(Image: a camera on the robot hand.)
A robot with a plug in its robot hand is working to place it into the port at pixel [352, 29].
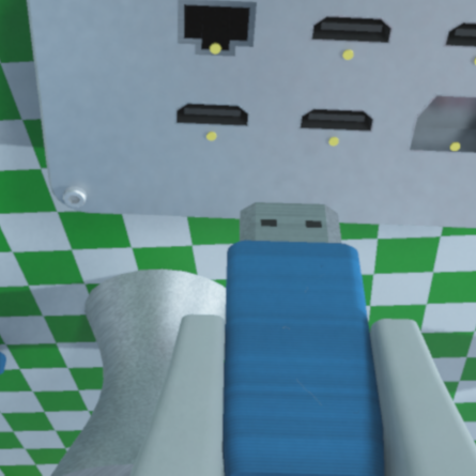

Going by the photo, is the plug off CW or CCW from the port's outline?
It's off 2° CCW.

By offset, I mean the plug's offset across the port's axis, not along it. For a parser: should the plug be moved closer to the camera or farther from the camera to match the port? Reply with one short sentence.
It should be moved closer to the camera.

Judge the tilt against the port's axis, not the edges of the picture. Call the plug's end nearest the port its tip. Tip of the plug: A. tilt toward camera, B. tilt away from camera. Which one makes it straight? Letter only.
B

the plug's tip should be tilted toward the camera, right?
no

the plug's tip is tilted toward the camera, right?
yes

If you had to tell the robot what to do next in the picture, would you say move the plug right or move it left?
I'd say move it right.

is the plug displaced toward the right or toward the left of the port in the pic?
toward the left

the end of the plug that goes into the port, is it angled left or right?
right

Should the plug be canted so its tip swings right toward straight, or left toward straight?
Left
